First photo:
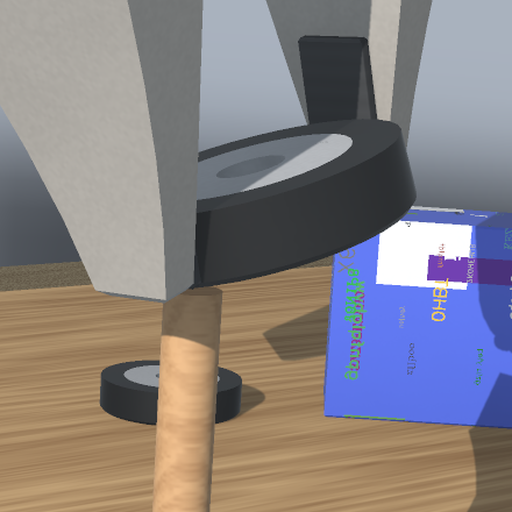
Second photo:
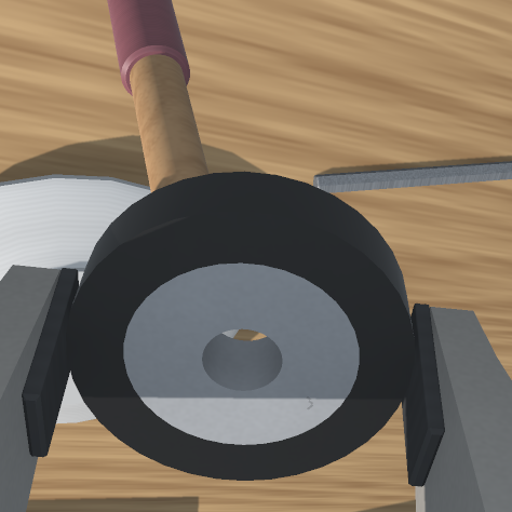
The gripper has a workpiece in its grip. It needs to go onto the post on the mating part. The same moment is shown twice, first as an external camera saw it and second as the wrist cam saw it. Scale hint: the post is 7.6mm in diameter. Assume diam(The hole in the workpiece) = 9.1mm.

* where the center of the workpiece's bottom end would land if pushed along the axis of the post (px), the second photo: (234, 267)
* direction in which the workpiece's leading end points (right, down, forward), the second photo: [-0.03, -0.57, 0.82]
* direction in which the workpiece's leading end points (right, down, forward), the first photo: [0.24, 0.93, 0.29]
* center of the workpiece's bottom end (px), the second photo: (246, 311)
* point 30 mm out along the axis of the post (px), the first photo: (206, 54)
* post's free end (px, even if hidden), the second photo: (190, 229)
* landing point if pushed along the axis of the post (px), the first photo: (265, 293)
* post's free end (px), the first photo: (193, 289)
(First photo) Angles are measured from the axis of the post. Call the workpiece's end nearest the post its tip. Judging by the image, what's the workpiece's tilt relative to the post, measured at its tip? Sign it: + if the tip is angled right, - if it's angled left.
18°
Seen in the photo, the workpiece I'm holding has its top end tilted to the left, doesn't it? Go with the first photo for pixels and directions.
Yes
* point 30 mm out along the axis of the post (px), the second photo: (237, 439)
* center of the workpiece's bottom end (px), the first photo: (269, 235)
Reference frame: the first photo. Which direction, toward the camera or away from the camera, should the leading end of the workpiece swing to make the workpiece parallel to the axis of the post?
toward
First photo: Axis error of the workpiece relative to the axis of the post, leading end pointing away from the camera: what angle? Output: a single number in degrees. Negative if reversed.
+5
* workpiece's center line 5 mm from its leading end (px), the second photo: (244, 337)
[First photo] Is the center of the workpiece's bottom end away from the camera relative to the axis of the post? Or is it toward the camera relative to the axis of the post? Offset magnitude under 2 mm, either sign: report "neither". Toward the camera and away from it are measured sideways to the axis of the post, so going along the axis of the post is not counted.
neither
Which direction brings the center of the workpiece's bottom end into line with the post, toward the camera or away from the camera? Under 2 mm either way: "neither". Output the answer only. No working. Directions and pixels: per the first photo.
neither
